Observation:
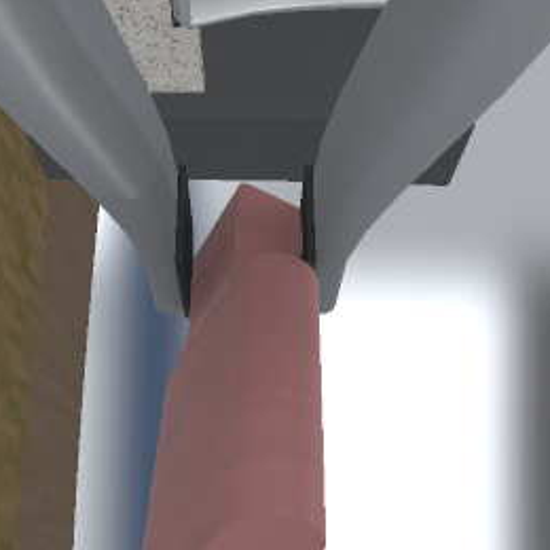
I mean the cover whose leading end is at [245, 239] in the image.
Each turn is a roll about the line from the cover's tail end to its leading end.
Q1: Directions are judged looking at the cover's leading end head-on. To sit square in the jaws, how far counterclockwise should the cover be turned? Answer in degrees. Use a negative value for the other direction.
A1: -28

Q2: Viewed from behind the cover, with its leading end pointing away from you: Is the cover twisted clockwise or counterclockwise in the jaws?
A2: Clockwise

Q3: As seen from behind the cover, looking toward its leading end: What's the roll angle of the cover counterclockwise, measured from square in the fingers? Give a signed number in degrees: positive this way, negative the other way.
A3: -28
